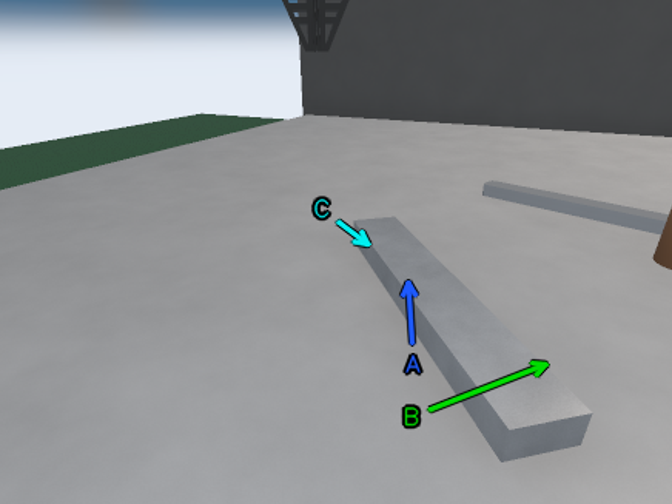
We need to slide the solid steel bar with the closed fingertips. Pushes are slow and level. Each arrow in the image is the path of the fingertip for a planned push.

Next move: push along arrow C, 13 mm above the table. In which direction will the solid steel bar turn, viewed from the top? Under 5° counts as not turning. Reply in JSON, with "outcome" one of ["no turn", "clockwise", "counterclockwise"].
{"outcome": "no turn"}
